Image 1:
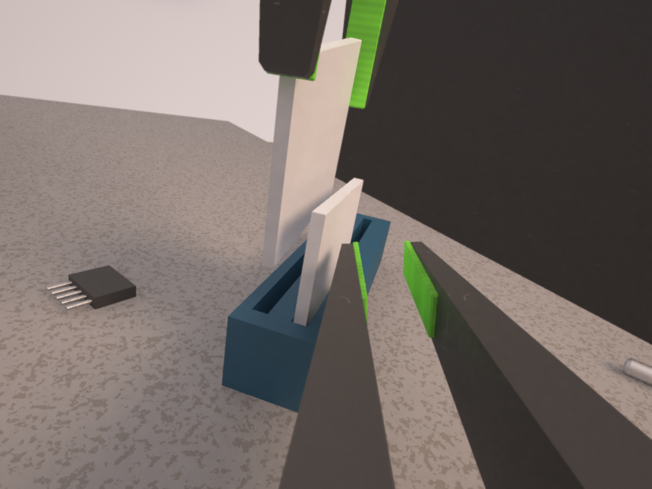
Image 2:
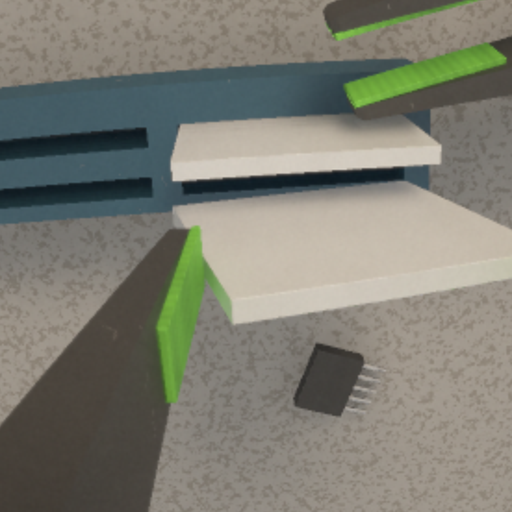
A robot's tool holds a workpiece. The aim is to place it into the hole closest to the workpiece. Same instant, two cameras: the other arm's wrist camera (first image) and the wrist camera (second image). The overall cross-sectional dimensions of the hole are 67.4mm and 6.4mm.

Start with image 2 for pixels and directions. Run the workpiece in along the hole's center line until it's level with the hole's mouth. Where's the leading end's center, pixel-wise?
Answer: [286, 177]
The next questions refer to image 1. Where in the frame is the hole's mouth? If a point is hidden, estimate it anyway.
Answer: [292, 275]
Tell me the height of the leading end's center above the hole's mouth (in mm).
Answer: 23.6
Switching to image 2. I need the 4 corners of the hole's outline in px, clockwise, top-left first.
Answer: [181, 174], [404, 160], [404, 180], [183, 195]
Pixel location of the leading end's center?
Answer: [294, 201]
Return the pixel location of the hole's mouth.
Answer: [294, 177]
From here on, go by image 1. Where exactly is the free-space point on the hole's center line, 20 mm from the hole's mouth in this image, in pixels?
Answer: [298, 233]
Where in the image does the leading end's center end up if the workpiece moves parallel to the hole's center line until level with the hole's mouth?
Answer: [294, 273]
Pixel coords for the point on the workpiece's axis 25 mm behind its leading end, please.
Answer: [310, 170]
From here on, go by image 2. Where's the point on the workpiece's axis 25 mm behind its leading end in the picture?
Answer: [325, 224]
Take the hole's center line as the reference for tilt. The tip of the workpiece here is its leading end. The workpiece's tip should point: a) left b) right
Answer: b
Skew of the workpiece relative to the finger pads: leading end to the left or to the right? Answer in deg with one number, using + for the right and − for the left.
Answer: -17.2
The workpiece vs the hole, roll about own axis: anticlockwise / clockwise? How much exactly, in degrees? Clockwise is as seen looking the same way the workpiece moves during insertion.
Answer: 0.9 deg clockwise
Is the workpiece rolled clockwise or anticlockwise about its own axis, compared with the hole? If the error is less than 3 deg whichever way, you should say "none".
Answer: none
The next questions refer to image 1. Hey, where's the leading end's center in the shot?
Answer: [301, 224]
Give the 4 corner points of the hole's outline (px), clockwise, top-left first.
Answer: [309, 248], [320, 251], [267, 314], [251, 309]
